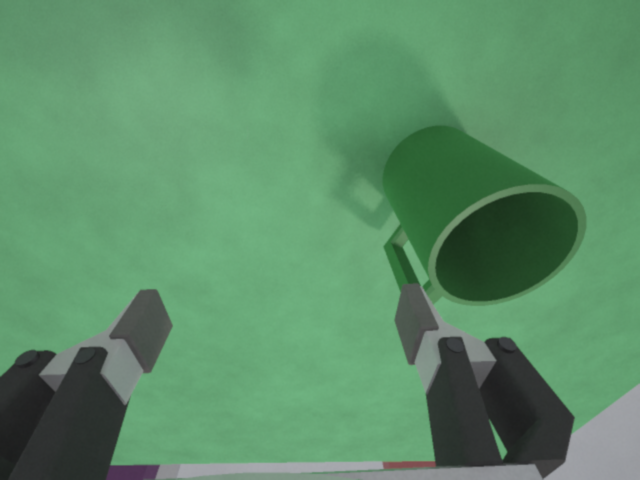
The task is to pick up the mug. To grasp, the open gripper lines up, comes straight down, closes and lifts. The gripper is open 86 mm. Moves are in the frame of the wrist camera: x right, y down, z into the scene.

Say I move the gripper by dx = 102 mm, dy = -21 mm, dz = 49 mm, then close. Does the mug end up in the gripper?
Yes.

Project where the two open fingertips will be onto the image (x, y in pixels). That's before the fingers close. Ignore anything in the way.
(404, 247) and (559, 244)

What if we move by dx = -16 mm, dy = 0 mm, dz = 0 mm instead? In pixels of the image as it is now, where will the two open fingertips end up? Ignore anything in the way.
(122, 307) and (354, 302)

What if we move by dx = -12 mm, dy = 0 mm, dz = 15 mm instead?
(156, 299) and (359, 295)

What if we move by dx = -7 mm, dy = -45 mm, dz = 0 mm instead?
(146, 185) and (378, 184)
